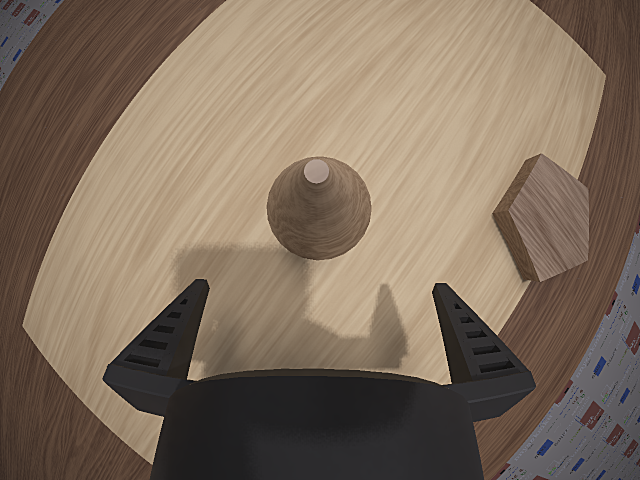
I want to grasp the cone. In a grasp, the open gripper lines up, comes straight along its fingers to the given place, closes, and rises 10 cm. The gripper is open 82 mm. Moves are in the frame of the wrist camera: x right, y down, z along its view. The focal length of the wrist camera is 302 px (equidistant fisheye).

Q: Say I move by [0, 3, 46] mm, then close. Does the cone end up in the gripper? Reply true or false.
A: false

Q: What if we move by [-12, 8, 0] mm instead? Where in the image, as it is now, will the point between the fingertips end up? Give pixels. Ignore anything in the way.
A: [287, 309]

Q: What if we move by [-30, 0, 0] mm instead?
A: [236, 286]

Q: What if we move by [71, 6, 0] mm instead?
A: [500, 296]

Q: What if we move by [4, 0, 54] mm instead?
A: [328, 271]

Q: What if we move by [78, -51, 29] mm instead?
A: [479, 171]

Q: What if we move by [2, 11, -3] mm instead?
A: [326, 321]

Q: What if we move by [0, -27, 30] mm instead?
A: [320, 217]
